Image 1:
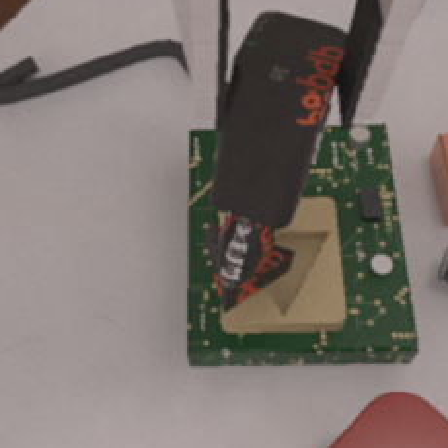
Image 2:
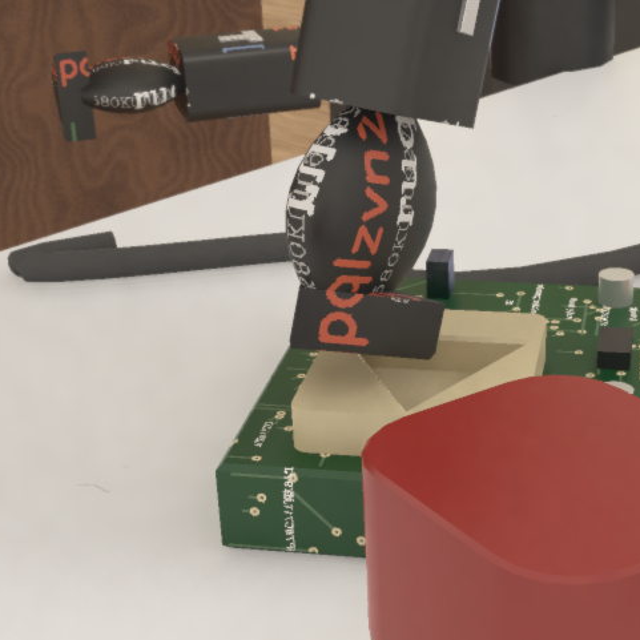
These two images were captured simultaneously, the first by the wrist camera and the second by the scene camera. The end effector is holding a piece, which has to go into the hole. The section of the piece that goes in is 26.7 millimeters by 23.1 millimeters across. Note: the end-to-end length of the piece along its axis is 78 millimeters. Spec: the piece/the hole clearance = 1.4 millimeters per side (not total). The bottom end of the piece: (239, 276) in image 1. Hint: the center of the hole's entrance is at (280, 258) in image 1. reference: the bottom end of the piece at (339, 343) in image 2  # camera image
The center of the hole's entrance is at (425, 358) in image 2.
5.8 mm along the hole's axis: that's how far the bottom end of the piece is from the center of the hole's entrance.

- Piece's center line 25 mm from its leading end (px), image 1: (253, 217)
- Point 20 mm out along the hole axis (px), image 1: (282, 228)
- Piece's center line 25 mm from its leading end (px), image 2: (368, 188)
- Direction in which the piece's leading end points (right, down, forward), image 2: [-0.19, 0.96, 0.20]
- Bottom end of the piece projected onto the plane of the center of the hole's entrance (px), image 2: (341, 376)
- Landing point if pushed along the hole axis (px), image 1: (239, 284)
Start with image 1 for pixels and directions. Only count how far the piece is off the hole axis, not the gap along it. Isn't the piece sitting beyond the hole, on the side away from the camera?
No
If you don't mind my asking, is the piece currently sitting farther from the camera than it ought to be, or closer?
closer
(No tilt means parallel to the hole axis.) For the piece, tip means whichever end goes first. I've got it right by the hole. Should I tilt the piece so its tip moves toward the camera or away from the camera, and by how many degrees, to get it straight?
Tip away from the camera, 18°
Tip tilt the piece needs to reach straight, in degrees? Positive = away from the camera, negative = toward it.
+18°
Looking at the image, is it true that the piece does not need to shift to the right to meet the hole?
No
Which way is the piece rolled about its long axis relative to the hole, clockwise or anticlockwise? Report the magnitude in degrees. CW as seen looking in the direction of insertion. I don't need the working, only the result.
20 deg clockwise
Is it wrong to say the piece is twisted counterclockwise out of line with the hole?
Yes
